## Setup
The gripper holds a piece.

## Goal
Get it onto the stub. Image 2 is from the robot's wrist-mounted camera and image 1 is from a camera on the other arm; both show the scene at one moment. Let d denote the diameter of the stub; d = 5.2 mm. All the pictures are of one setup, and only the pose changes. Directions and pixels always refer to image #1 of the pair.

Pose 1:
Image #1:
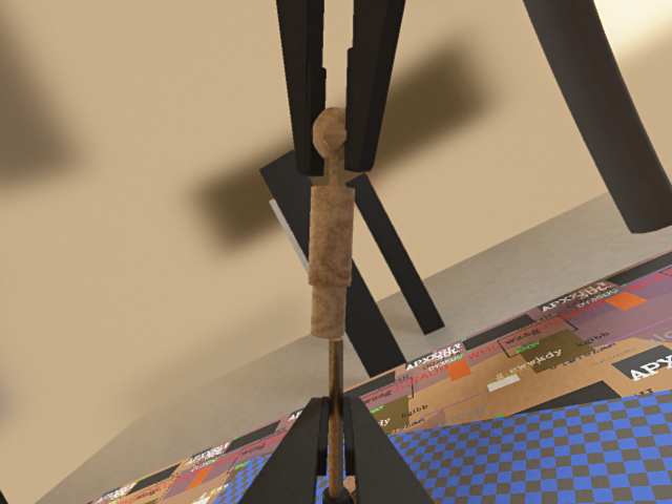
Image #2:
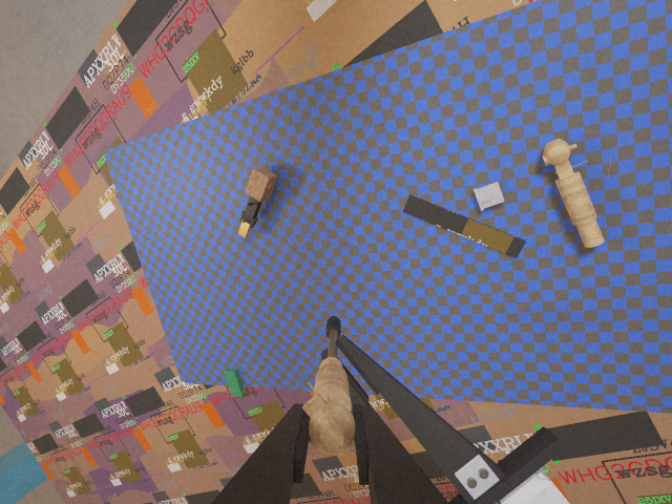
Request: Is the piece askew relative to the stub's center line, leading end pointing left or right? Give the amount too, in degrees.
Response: 2.3 degrees left
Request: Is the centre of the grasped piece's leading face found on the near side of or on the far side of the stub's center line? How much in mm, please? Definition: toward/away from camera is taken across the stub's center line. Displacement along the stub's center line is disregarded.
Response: 2.6 mm to the near side
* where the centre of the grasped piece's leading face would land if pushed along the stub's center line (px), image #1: x=327, y=341
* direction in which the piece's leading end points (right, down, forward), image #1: [-0.04, 1.00, 0.07]

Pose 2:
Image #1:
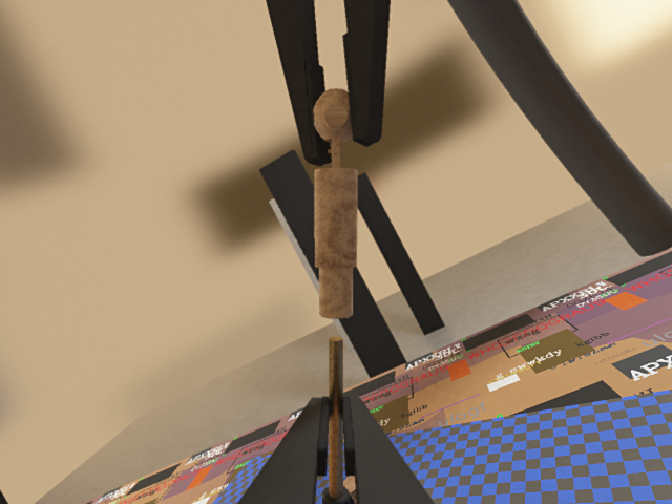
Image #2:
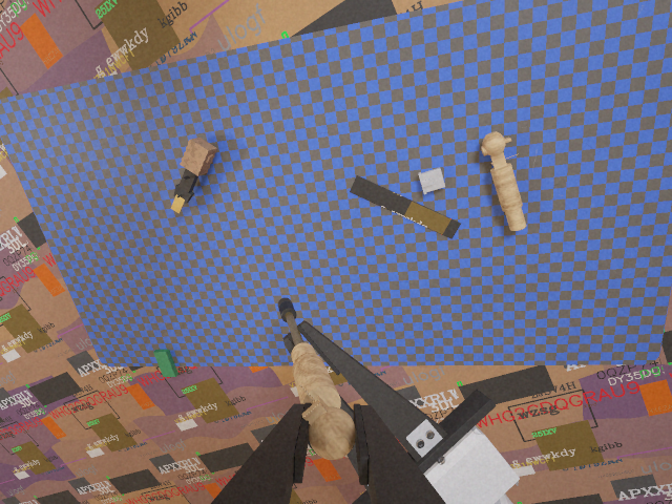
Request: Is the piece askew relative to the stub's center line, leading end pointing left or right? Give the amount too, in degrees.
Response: 0.0 degrees
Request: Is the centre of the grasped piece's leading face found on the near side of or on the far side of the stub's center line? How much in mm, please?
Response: 0.0 mm
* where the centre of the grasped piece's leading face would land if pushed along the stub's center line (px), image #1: x=336, y=338
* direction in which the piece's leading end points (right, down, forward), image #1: [0.00, 1.00, 0.09]

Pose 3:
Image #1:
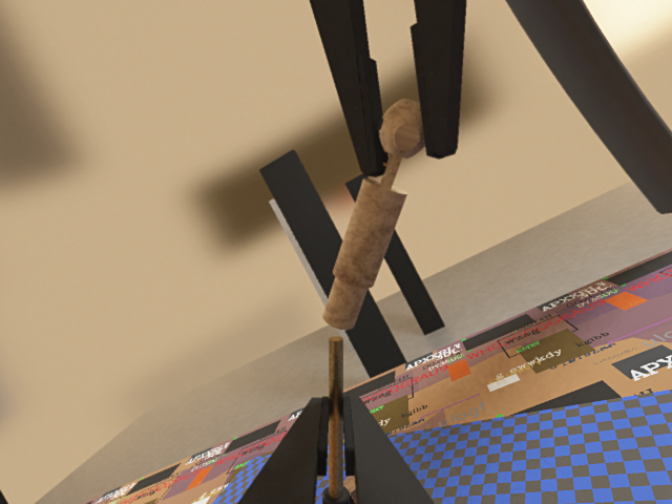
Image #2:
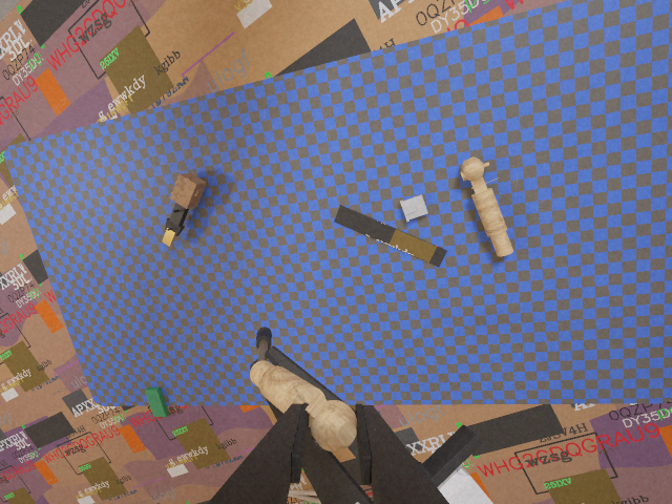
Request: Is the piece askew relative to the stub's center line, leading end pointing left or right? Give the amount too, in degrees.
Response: 17.2 degrees left
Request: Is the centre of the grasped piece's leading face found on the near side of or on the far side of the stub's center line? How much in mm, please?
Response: 1.0 mm to the far side
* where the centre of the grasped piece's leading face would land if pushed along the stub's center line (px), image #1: x=338, y=337
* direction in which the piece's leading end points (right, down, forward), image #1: [-0.30, 0.90, 0.31]

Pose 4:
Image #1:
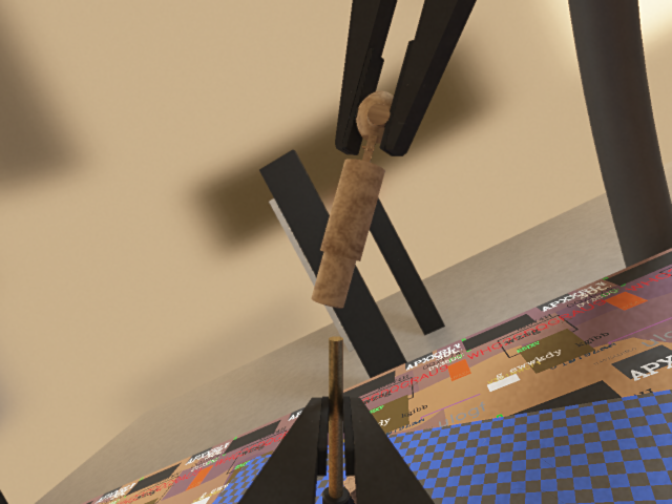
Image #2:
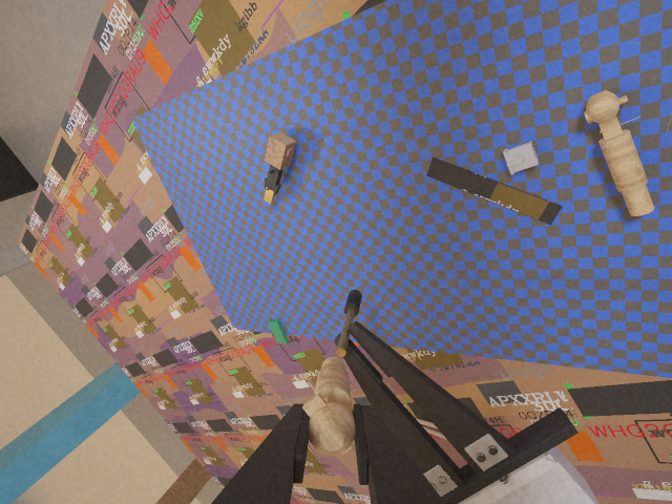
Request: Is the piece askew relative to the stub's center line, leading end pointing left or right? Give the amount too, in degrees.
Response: 15.5 degrees left
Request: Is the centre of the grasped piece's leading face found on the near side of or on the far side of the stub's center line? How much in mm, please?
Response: 0.1 mm to the far side
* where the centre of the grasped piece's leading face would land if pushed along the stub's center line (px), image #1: x=327, y=338
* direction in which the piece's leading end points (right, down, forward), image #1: [-0.27, 0.96, 0.00]

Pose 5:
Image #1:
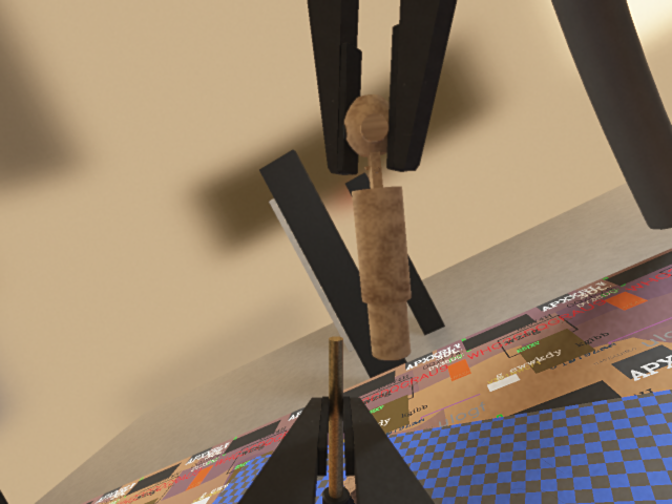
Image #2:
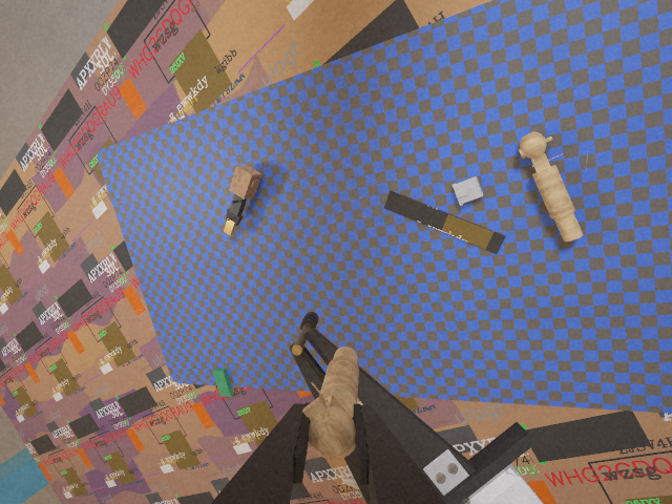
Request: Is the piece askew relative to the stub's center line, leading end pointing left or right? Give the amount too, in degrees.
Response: 5.8 degrees right
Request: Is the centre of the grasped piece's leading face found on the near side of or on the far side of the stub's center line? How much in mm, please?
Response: 16.8 mm to the near side
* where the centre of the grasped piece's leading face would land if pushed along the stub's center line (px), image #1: x=391, y=357
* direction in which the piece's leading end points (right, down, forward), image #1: [0.10, 0.99, 0.11]

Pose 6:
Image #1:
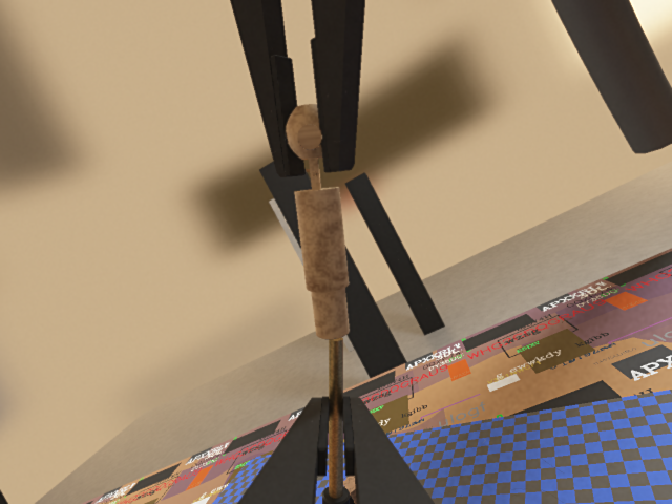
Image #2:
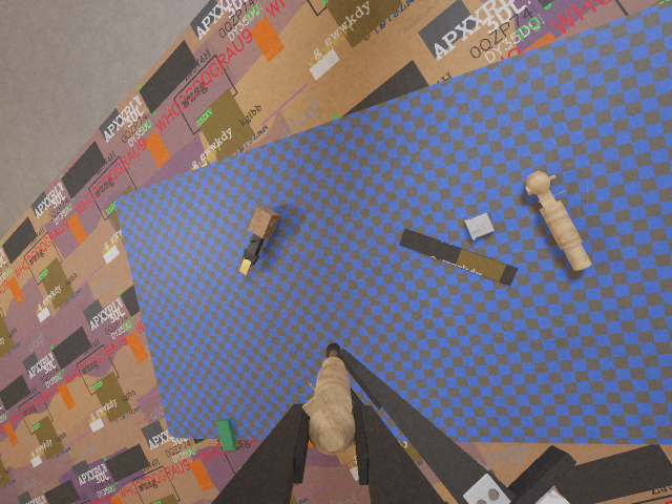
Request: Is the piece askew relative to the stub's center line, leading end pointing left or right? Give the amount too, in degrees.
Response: 5.9 degrees right
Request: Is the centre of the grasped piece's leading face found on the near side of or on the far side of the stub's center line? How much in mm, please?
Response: 0.7 mm to the near side
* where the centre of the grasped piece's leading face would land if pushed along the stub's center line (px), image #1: x=332, y=339
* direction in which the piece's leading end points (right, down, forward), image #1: [0.10, 0.97, 0.20]
